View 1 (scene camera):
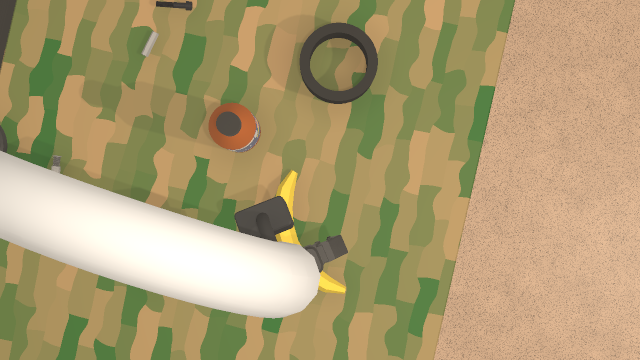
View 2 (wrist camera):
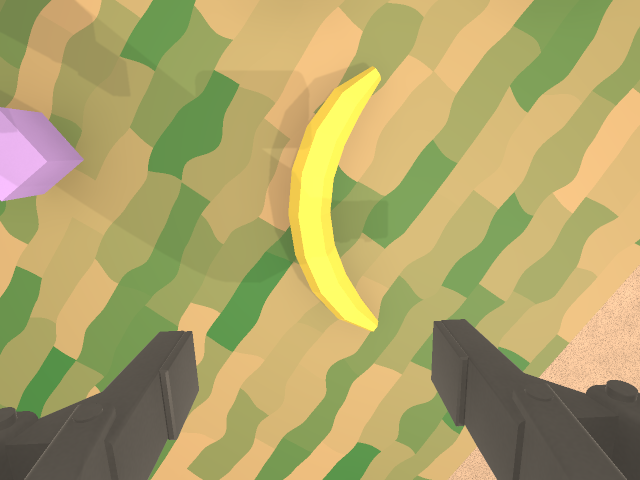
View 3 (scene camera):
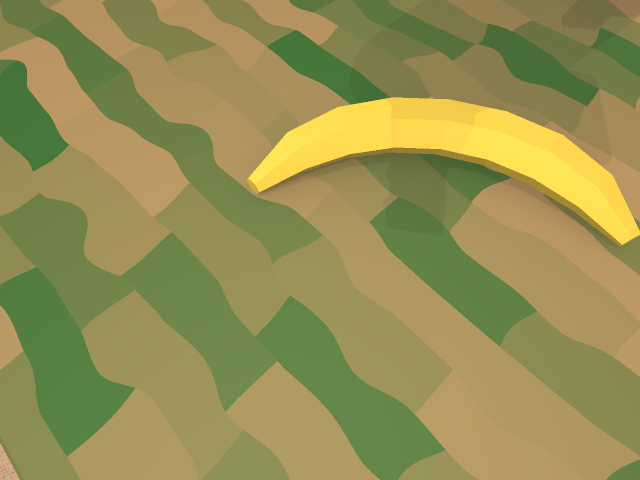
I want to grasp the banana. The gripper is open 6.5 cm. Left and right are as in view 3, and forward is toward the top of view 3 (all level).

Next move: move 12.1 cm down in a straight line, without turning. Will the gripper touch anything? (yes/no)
no
